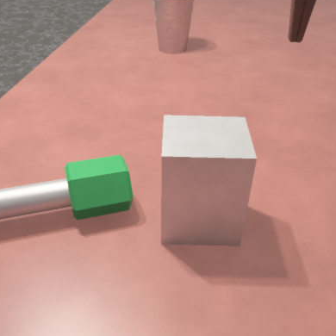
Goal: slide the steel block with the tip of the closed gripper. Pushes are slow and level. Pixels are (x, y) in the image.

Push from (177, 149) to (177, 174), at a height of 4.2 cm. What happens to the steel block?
It slides, and turns counterclockwise by about 20° (seen from above).

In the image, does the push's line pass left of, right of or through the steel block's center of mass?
Left of it
